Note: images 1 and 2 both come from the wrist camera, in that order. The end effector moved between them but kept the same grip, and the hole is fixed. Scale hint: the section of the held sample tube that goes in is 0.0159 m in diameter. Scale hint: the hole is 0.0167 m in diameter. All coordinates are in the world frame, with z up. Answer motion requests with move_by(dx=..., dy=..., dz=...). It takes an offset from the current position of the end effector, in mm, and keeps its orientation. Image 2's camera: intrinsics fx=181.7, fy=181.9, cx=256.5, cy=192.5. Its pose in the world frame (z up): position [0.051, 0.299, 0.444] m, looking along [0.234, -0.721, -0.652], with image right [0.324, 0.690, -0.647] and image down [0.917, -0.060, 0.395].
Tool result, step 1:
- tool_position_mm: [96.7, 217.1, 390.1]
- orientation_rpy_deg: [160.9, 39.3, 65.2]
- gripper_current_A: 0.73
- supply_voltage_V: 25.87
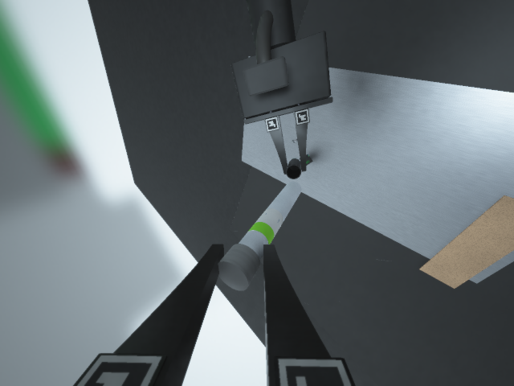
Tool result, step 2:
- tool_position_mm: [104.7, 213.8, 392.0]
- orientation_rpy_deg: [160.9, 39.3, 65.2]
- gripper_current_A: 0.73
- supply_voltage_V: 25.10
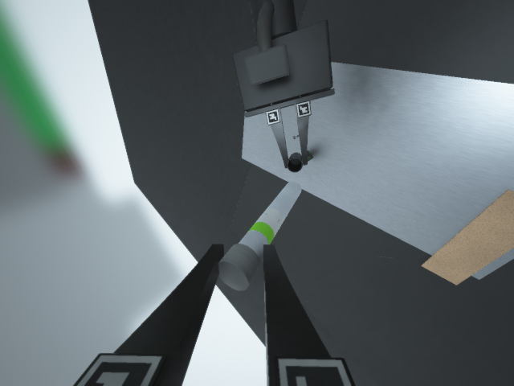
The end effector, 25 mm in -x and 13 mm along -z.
move_by(dx=-25.0, dy=0.0, dz=-13.0)
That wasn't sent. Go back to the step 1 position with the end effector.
move_by(dx=-8.0, dy=3.3, dz=-1.9)
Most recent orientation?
[160.9, 39.3, 65.2]
